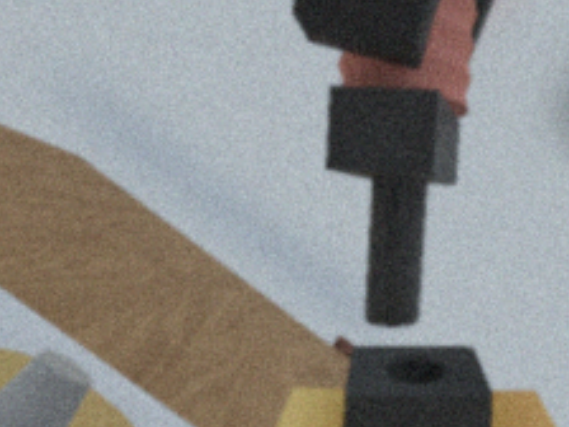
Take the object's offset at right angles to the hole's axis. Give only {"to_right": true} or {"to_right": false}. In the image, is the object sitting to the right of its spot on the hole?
{"to_right": false}

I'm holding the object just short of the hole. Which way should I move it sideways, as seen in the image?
Right.

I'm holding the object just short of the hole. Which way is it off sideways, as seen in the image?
Left.

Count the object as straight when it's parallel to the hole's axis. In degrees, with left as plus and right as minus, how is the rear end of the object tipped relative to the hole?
-3°

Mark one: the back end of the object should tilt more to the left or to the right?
left

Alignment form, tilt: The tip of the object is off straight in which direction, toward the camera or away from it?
The tip is off straight by 4° toward the camera.

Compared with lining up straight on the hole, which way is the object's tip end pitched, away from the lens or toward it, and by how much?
Toward the lens, 4°

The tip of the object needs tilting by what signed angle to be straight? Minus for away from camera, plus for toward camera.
-4°
